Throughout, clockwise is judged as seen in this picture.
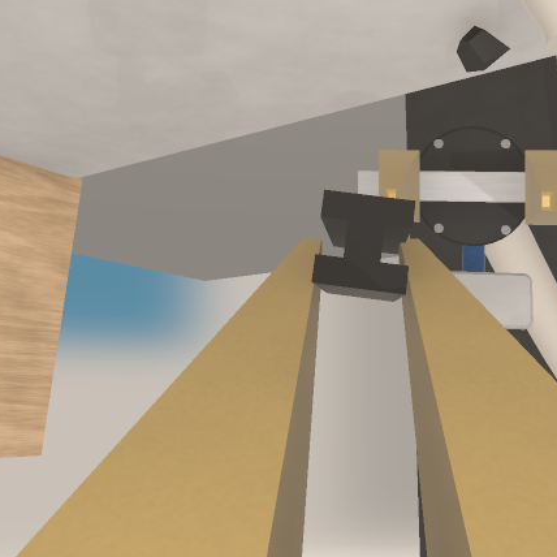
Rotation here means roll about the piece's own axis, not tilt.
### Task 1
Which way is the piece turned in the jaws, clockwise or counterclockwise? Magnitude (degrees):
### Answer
7° clockwise
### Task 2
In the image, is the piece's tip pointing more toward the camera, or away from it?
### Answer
away
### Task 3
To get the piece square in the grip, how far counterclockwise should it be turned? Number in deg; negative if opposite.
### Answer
7
